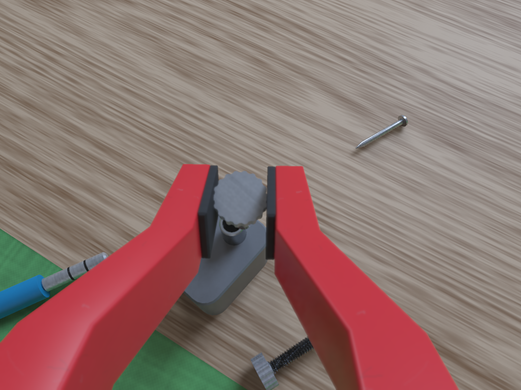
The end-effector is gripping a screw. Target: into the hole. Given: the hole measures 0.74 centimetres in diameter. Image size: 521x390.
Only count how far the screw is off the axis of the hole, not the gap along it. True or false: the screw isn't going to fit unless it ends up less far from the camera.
False

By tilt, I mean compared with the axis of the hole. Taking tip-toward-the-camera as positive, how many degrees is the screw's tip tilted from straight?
-10 degrees

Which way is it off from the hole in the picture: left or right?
Right

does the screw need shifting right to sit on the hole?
no
